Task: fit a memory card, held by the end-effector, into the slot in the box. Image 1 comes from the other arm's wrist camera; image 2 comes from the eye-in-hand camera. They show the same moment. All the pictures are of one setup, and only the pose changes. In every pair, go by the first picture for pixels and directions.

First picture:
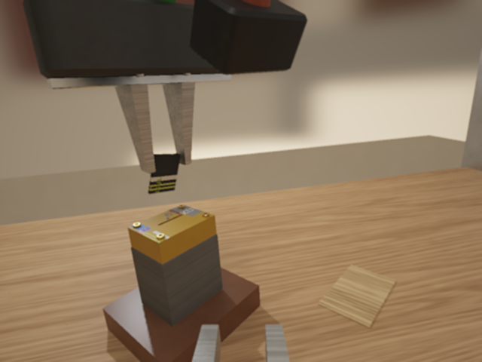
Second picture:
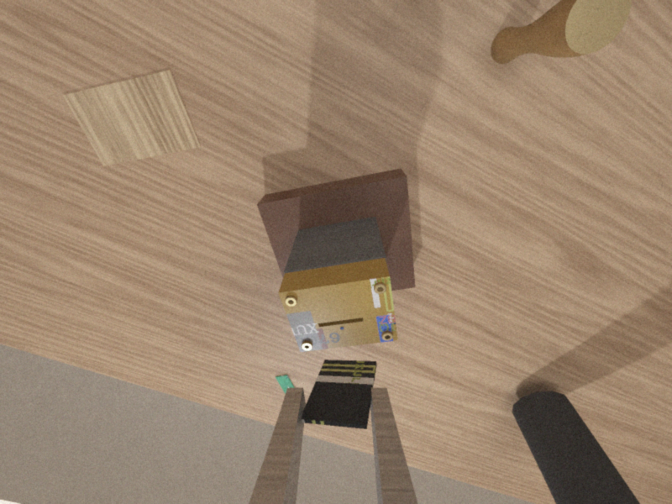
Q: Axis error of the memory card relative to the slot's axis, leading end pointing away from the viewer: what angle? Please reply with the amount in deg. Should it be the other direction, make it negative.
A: 5.5

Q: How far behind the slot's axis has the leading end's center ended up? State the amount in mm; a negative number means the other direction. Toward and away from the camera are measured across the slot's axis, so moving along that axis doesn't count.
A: -3.2

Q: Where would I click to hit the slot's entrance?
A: [170, 219]

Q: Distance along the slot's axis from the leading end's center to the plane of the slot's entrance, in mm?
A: 26.7 mm

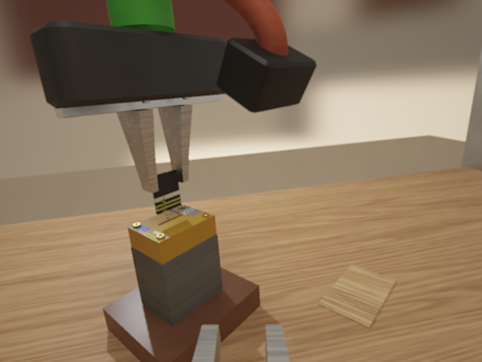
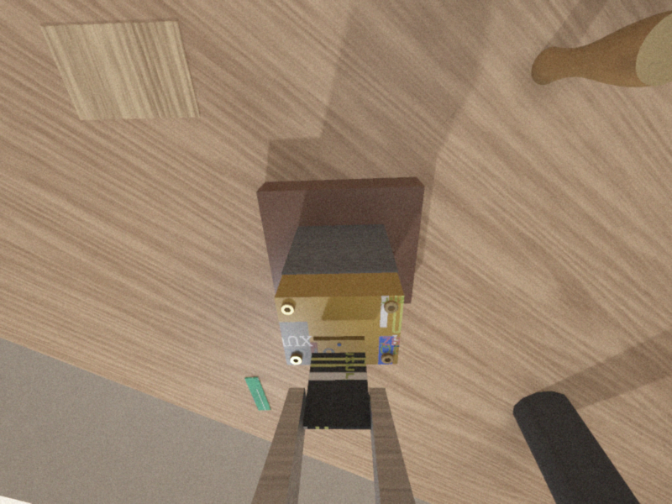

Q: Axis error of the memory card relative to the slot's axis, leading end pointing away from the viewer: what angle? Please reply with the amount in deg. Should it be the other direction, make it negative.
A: 0.0

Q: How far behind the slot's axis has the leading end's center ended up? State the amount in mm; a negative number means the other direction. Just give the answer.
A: 0.0

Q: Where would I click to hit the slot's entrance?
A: [170, 219]

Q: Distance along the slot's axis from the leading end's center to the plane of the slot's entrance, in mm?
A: 9.2 mm

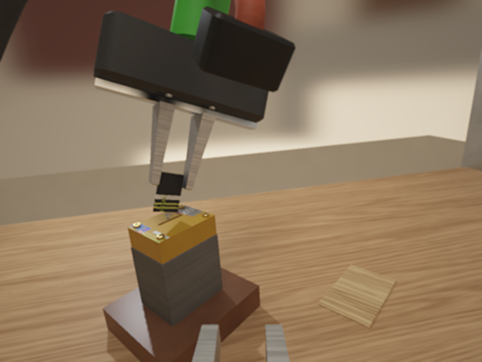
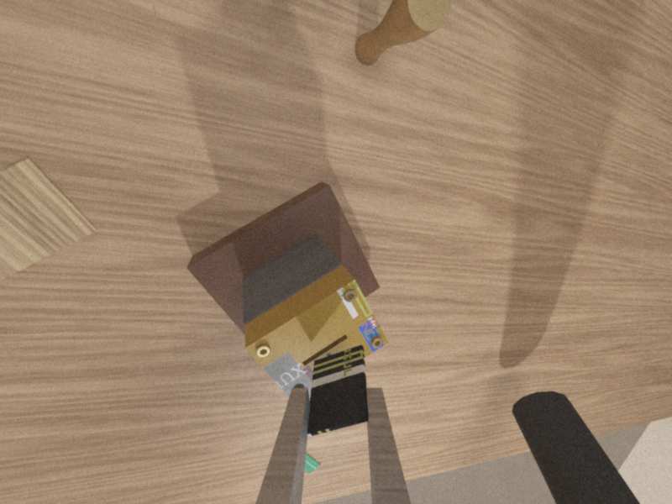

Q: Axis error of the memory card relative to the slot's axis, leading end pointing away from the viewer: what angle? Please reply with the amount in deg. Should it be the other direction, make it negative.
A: -11.9

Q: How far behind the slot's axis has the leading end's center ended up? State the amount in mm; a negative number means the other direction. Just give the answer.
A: -5.1

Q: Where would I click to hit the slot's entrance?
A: [170, 219]

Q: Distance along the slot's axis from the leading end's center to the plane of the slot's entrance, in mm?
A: 9.8 mm

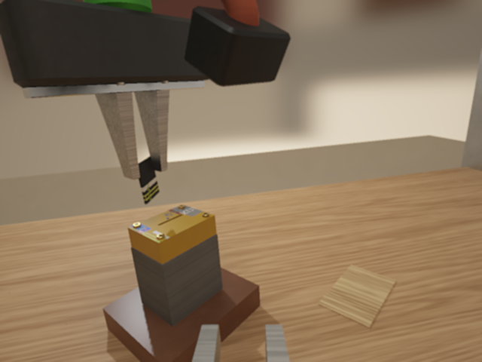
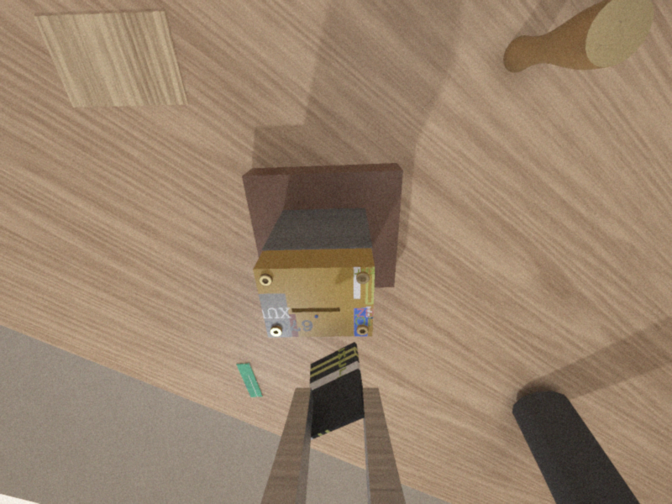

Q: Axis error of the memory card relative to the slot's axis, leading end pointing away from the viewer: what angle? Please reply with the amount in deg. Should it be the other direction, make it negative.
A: 2.0

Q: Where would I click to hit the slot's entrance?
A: [170, 219]

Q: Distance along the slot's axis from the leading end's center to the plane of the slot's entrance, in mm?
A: 21.4 mm
